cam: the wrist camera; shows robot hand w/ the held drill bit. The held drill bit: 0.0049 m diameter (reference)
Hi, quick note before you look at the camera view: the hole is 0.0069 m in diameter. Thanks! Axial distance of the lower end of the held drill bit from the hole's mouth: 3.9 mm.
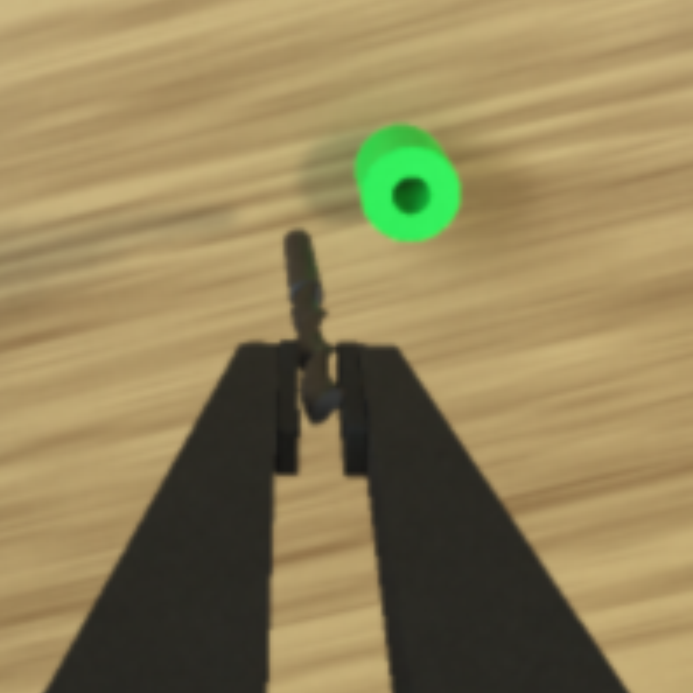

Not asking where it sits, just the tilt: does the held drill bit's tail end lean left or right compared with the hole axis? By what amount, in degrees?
Right, 3 degrees
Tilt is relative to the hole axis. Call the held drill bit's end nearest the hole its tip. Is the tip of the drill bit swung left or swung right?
It's swung left.
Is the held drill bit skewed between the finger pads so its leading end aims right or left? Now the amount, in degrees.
Left, 2 degrees
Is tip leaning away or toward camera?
away
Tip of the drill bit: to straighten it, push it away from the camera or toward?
Toward
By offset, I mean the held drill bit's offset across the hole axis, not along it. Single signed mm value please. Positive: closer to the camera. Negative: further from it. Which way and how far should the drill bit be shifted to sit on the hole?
3.0
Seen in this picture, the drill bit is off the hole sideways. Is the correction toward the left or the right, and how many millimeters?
Toward the right, 20.5 mm
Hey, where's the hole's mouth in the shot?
(411, 195)
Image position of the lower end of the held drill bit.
(297, 242)
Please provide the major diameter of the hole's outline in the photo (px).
40 px
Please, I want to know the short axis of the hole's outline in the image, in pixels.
38 px
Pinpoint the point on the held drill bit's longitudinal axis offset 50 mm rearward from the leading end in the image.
(316, 356)
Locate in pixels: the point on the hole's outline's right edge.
(431, 191)
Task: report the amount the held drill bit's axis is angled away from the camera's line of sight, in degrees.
16 degrees
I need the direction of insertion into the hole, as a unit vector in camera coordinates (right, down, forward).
[0.00, -0.25, 0.97]
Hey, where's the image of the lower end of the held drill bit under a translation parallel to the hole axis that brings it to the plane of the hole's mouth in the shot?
(297, 234)
